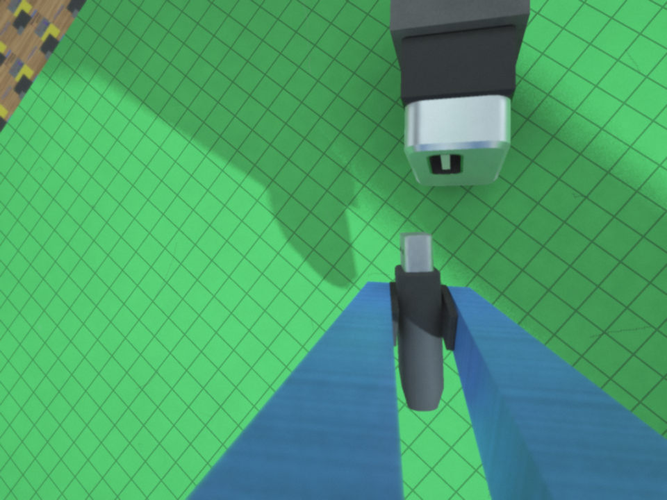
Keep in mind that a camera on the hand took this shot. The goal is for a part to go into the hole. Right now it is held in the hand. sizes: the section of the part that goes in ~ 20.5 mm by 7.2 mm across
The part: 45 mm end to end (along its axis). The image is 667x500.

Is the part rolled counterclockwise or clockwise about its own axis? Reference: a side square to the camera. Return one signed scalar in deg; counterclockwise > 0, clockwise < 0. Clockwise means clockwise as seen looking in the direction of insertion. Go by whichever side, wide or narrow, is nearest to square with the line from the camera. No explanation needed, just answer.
-5
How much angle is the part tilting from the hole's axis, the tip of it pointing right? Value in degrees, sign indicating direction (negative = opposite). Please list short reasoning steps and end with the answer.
Tip at (414, 233)
30 mm back along its center line: (418, 343)
If it were straight, that would be at (412, 347)
The difference has a component of 5.6 px right
At about 3.81 px/mm, that's 5.6 / 3.81 = 1.5 mm
Its back end leans asin(1.5 / 30) = 3° that way, so its tip points left
Answer: -3
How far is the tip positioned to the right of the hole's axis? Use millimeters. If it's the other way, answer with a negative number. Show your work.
Tip at (414, 233), hole at (445, 165)
Gap along the axis ≈ 19.1 mm
Pushed straight in, it lands at (416, 162)
Its miss has a component of 29.6 px left
Scale that way ≈ 3.78 px/mm
Offset = 29.6 / 3.78 = 7.8 mm
Answer: -7.8
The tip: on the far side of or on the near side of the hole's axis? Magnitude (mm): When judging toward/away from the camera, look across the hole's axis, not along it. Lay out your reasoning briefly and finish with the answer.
Tip at (414, 233), hole at (445, 165)
Gap along the axis ≈ 19.1 mm
Pushed straight in, it lands at (416, 162)
Its miss has a component of 2.9 px to the near side
Scale that way ≈ 0.92 px/mm
Offset = 2.9 / 0.92 = 3.2 mm
Answer: 3.2 mm to the near side
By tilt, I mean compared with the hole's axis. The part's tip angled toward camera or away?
toward
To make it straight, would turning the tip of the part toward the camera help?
No
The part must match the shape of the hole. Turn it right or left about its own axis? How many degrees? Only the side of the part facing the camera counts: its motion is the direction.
10° left
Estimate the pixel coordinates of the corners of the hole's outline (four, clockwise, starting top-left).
(428, 155), (461, 153), (460, 173), (432, 174)
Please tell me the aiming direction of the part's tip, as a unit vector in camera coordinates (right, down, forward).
[-0.05, -1.00, -0.08]
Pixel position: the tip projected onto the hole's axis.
(444, 235)
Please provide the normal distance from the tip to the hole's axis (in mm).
8.4
